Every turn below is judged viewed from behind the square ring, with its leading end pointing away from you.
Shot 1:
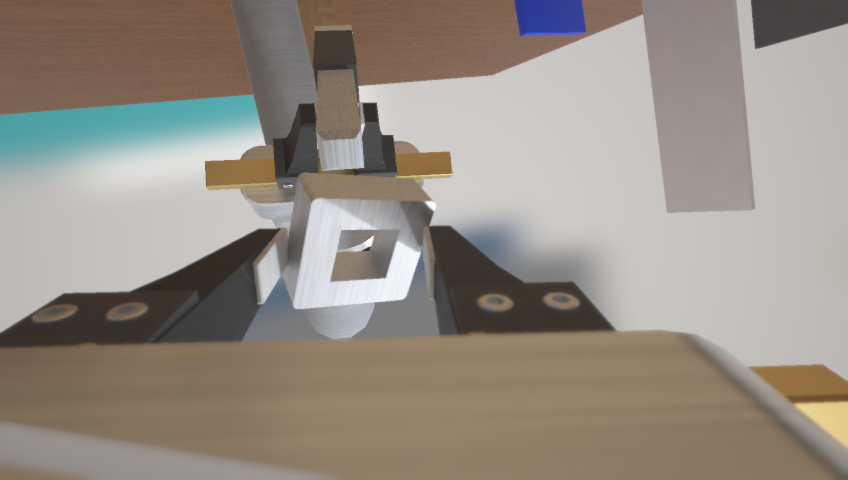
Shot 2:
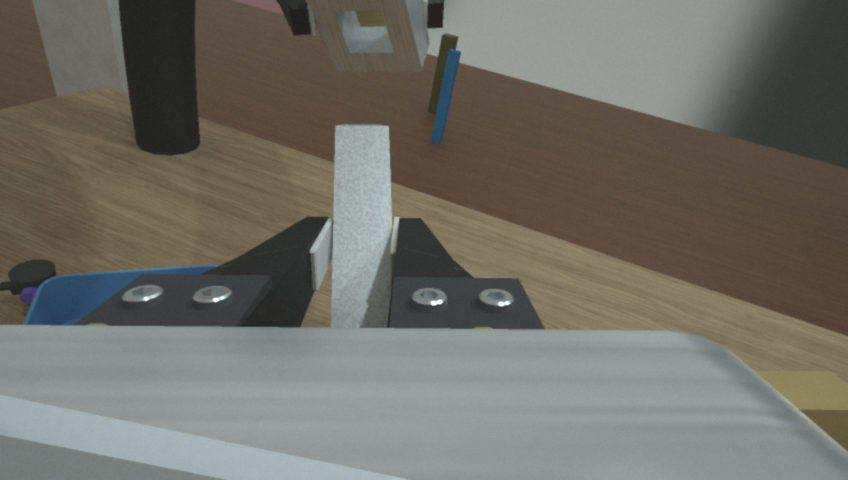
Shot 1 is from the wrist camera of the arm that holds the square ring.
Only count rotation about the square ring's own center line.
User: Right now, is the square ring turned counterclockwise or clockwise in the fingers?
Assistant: Clockwise
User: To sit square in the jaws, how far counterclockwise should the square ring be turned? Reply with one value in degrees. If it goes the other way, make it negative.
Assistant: +16.5
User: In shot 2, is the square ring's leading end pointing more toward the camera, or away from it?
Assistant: Toward
